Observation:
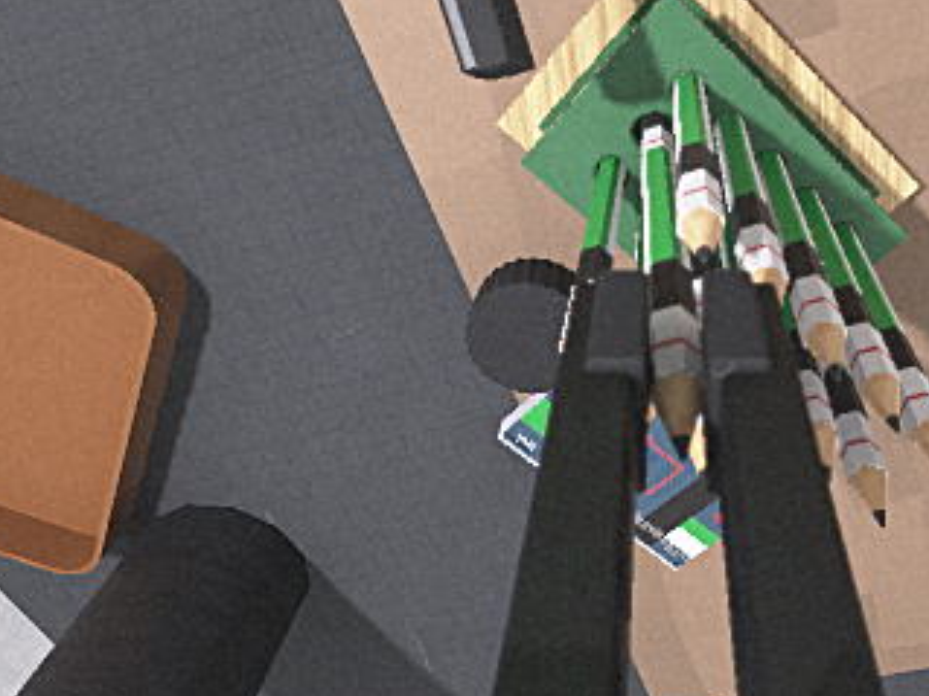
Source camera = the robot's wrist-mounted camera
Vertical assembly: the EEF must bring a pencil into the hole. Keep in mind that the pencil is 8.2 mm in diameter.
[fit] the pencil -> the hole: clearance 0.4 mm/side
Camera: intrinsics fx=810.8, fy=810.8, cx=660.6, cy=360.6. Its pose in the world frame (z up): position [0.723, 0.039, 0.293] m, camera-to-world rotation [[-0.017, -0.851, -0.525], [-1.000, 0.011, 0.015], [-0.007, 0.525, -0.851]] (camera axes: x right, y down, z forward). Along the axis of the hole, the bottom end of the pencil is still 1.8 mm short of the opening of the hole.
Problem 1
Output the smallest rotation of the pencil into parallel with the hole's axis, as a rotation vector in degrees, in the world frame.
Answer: [-2, 0, 0]
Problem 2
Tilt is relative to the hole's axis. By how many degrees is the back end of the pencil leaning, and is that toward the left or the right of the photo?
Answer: 2.0°, toward the right.
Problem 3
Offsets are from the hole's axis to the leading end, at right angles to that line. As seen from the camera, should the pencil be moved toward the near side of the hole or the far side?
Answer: far
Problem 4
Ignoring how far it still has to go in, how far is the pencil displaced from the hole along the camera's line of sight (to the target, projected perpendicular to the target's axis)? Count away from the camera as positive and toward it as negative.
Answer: -2.6 mm
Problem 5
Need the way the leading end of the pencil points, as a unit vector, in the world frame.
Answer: [0.00, 0.04, -1.00]
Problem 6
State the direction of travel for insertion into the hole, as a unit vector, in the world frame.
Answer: [0.00, 0.00, -1.00]
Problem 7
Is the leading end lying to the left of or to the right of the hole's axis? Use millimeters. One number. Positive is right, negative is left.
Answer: 1.7
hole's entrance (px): [649, 132]
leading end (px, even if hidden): [655, 125]
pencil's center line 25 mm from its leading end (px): [658, 154]
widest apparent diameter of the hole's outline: 33 px
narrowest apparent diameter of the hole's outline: 33 px
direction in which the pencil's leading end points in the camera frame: [-0.03, -0.52, 0.85]
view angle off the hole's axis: 16.0 deg
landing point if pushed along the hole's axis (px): [655, 123]
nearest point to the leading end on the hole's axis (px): [648, 134]
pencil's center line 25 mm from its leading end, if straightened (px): [654, 154]
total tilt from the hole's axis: 2.0 deg
